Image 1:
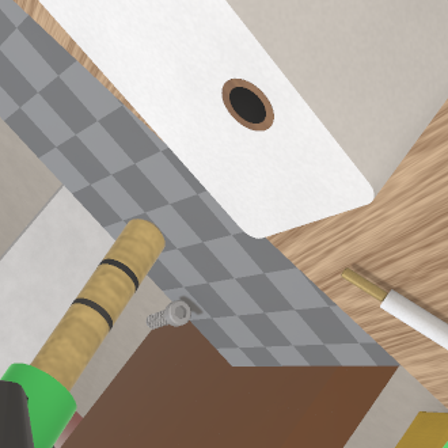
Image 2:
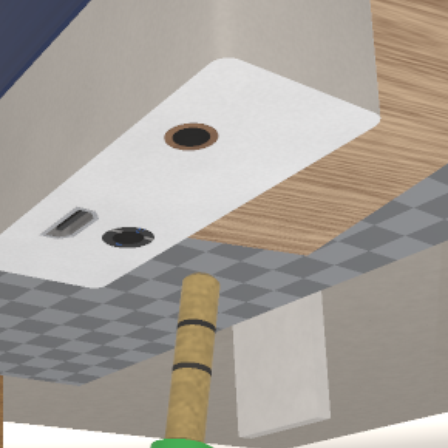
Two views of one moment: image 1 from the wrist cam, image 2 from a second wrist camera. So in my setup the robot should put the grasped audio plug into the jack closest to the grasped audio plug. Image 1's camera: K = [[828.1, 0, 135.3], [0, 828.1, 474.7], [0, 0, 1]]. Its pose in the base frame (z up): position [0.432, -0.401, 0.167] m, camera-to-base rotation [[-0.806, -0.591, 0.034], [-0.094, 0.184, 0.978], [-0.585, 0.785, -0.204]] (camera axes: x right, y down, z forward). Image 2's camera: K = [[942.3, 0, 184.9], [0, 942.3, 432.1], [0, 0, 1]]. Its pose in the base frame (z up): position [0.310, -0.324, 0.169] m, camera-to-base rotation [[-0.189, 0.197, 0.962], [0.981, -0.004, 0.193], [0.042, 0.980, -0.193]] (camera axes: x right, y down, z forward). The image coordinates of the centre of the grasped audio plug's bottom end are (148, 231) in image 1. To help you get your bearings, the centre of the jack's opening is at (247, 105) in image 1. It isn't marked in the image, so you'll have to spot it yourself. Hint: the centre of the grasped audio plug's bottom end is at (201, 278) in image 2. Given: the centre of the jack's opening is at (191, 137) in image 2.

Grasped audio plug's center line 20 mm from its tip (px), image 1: (80, 333)
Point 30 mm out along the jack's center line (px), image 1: (131, 250)
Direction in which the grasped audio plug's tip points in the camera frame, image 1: [0.47, -0.80, 0.36]
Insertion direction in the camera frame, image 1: [0.58, -0.79, 0.20]
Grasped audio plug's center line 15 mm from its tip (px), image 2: (192, 361)
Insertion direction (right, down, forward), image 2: [-0.04, -0.98, 0.19]
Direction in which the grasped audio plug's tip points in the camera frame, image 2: [0.10, -0.94, 0.32]
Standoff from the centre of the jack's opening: 25.7 mm
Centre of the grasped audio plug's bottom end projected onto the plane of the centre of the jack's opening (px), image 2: (195, 136)
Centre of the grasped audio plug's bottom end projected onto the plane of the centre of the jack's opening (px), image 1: (247, 108)
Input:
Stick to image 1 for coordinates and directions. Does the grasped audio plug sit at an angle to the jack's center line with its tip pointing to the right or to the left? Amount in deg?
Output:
Left, 3.9 degrees
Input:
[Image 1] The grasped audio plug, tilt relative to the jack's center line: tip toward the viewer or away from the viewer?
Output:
Away
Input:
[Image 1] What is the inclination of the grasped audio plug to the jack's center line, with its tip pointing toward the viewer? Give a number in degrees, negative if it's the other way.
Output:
-10.6
